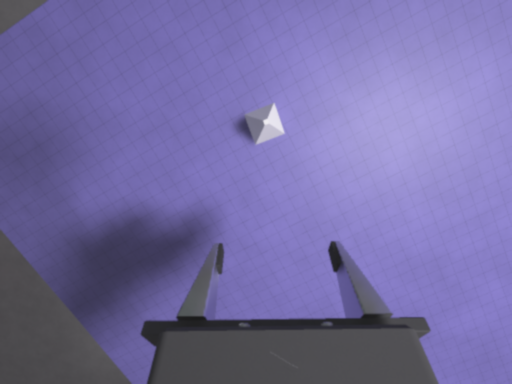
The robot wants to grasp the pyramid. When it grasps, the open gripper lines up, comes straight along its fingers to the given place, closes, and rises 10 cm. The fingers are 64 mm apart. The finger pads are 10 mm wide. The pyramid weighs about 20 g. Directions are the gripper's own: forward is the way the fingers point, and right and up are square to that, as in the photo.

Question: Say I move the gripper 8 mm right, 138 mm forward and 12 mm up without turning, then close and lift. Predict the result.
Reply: It's held firmly, and lifts cleanly.

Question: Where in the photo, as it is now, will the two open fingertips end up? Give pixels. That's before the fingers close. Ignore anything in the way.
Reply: [242, 121] and [307, 119]

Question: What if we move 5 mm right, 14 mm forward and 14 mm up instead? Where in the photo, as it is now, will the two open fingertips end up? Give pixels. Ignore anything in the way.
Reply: [231, 214] and [337, 212]

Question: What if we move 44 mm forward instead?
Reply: [229, 195] and [315, 194]

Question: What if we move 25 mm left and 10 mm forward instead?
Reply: [186, 233] and [286, 232]

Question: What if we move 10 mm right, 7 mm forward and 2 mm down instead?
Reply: [240, 239] and [342, 237]
